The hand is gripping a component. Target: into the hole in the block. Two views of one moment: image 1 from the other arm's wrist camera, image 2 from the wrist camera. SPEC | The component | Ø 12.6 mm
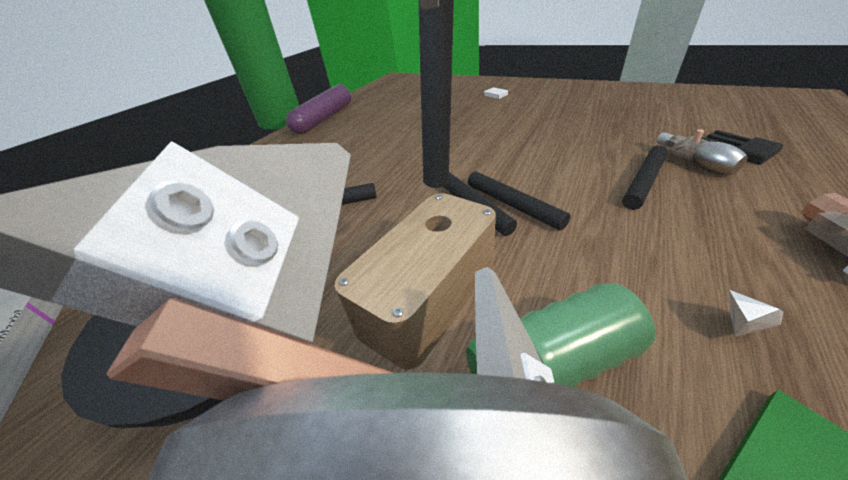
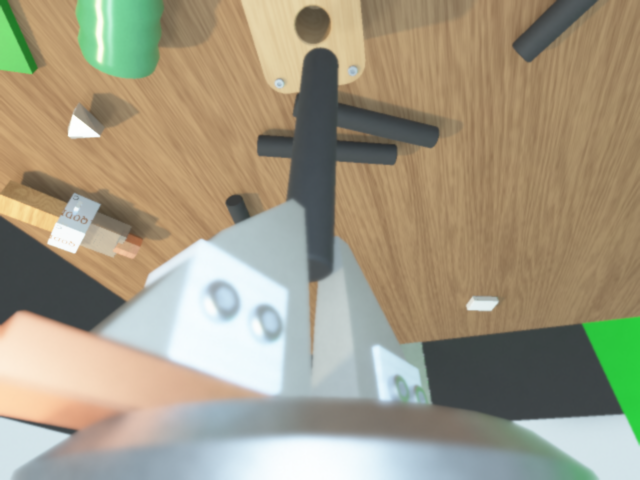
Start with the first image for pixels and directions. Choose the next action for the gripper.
Swing the component's rear end 5° to the left, pivoting on its tip. Move the component 0.8 mm to the left and 4.9 mm toward the viewer. Then push it straight in.
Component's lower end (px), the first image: (435, 182)
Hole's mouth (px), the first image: (438, 222)
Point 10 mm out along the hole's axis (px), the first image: (436, 207)
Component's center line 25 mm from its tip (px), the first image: (436, 132)
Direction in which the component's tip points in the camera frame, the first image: [0.01, 0.78, 0.62]
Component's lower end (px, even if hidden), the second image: (320, 63)
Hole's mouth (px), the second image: (313, 26)
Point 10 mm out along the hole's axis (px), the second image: (312, 37)
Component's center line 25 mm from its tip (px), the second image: (317, 109)
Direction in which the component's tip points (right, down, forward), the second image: [0.04, -0.83, 0.56]
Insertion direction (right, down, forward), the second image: [0.01, -0.78, 0.62]
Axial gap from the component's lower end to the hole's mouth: 21.4 mm
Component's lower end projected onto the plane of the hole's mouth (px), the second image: (321, 36)
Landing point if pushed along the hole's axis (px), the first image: (439, 216)
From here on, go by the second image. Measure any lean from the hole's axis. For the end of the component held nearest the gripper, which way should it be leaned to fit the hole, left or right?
right
